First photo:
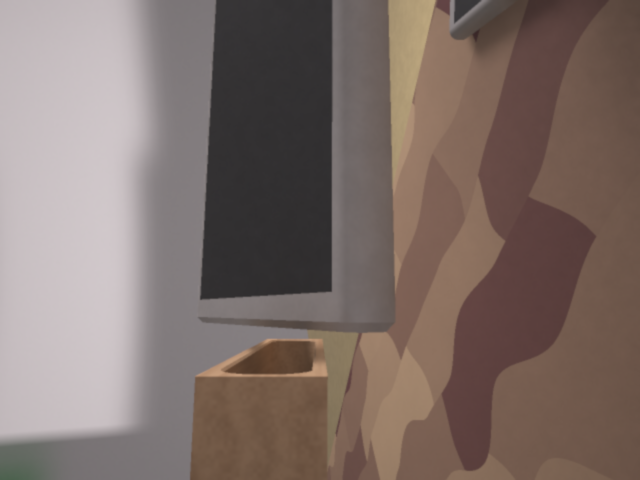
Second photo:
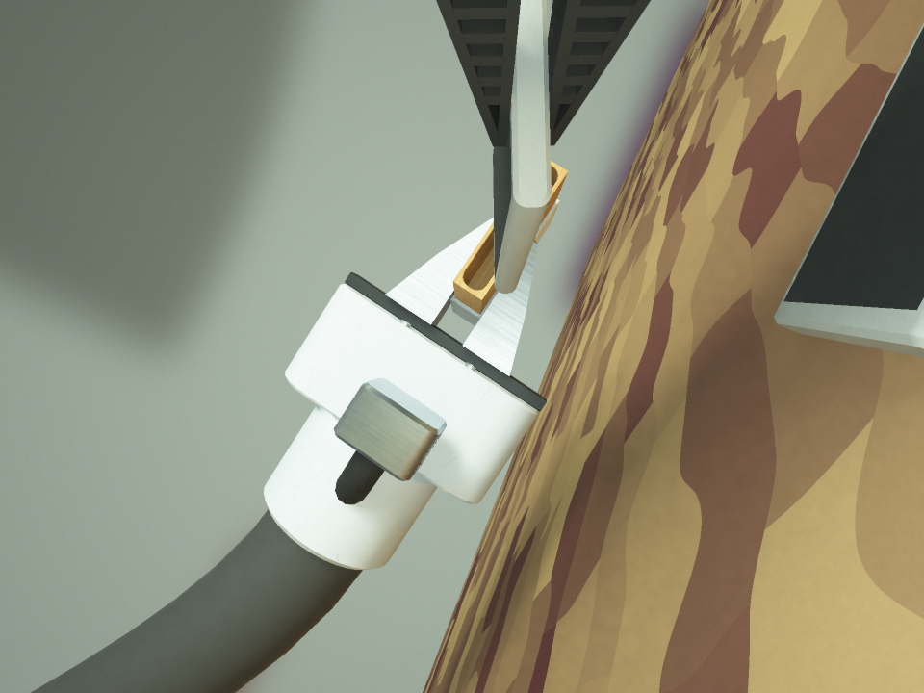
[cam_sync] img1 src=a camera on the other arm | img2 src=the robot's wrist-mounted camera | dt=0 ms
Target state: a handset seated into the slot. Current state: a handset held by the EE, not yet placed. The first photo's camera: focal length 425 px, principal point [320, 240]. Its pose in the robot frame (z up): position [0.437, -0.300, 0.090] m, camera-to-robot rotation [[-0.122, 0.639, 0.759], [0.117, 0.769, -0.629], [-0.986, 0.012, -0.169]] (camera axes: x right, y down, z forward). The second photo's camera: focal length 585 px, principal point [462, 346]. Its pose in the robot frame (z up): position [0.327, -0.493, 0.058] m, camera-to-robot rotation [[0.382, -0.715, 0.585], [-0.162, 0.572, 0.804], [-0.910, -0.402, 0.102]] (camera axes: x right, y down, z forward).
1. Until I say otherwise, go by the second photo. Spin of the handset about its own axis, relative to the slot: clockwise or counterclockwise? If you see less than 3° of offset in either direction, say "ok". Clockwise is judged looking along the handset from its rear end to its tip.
counterclockwise

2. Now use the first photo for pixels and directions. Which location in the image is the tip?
[269, 325]

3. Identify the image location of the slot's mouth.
[285, 350]

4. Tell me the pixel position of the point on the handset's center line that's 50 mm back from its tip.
[276, 68]

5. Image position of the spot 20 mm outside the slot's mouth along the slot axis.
[286, 240]

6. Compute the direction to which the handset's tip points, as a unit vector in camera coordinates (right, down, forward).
[-0.01, 0.99, -0.17]

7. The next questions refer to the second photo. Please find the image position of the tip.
[504, 221]

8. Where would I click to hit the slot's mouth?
[511, 225]

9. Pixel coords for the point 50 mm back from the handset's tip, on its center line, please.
[514, 168]

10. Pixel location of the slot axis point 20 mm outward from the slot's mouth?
[514, 208]

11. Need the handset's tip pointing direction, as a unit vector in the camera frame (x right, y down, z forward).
[0.01, 0.11, 0.99]

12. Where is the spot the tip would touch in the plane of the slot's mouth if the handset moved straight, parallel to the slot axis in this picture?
[503, 224]

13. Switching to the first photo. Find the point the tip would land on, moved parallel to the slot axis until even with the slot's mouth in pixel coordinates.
[268, 350]

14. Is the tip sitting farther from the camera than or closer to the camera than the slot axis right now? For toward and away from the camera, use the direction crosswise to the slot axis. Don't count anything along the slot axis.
closer
